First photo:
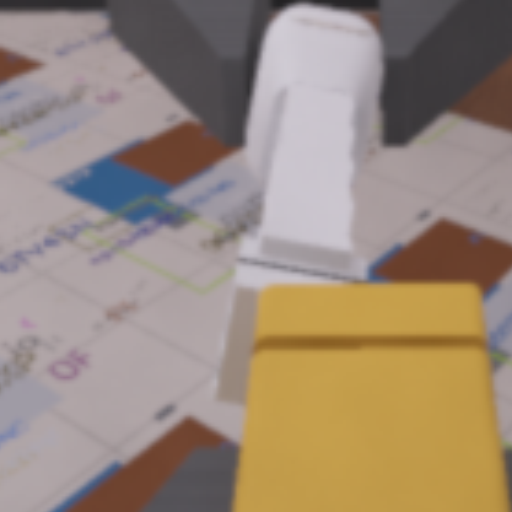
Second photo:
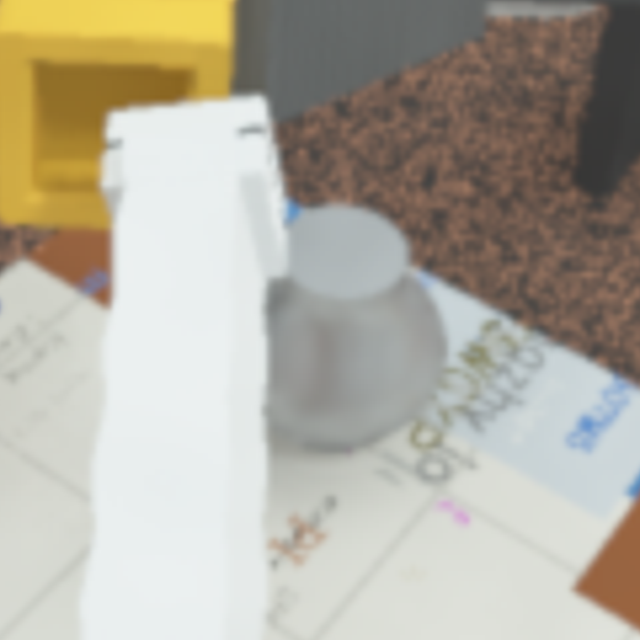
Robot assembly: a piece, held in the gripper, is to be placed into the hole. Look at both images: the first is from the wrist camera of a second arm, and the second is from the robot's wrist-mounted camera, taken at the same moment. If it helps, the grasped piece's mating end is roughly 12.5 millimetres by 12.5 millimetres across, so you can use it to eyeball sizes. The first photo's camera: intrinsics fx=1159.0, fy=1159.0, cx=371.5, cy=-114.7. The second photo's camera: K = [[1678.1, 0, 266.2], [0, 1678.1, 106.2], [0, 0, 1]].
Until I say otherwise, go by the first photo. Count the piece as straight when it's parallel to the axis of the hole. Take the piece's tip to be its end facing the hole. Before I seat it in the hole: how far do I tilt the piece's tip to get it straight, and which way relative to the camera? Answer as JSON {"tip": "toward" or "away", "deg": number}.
{"tip": "away", "deg": 12}
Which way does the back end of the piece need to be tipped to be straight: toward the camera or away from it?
The back end needs to be tipped toward the camera.
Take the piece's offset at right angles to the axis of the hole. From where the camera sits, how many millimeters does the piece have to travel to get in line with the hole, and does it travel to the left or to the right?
8 mm, to the right
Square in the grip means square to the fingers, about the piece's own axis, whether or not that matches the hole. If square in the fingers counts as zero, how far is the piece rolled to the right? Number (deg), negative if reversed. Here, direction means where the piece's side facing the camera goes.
+12
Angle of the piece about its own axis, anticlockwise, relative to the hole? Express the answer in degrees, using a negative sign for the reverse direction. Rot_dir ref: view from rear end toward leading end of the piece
+12
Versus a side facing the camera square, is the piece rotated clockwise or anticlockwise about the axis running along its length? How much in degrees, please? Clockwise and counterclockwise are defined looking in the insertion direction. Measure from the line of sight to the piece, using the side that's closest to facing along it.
anticlockwise, 5°
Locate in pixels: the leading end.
[288, 354]
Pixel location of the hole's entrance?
[370, 366]
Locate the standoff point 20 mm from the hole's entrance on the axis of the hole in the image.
[369, 224]
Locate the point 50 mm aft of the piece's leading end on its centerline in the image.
[310, 140]
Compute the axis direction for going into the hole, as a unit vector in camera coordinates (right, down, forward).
[0.01, 0.38, -0.93]
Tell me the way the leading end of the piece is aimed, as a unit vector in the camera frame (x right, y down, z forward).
[0.01, 0.18, -0.98]
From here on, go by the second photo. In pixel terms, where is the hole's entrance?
[108, 136]
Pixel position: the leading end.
[200, 155]
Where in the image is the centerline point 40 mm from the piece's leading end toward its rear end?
[181, 595]
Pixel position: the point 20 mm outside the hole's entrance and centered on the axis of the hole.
[88, 286]
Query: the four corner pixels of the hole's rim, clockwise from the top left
[30, 66], [188, 73], [183, 202], [32, 195]
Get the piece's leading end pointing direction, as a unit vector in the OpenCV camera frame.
[0.00, -0.69, 0.72]
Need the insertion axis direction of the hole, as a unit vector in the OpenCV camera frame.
[-0.01, -0.53, 0.85]
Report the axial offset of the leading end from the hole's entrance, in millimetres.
2 mm
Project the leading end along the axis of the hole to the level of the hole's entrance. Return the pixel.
[200, 143]
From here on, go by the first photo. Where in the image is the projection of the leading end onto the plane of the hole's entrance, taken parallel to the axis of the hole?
[286, 369]
